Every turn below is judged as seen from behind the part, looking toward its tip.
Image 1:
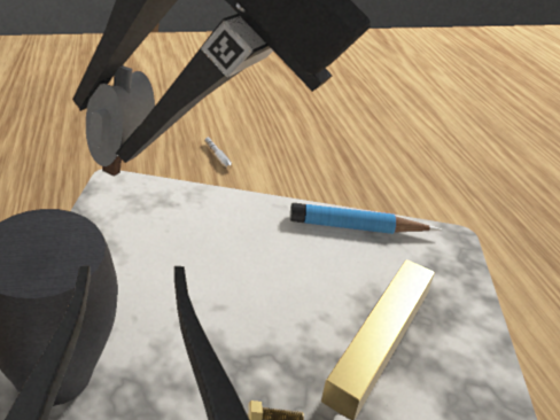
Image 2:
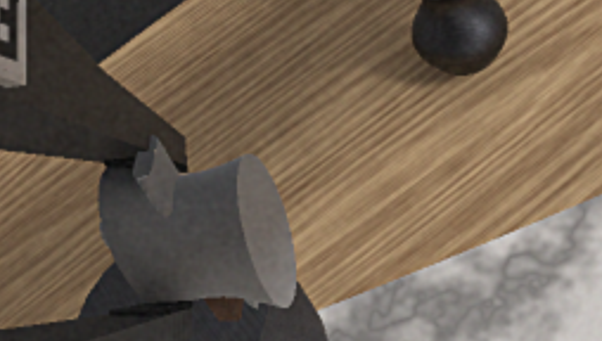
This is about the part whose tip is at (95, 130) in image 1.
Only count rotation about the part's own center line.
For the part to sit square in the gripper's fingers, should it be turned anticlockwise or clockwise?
Anticlockwise
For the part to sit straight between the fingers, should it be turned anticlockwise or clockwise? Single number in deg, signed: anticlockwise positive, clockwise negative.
31
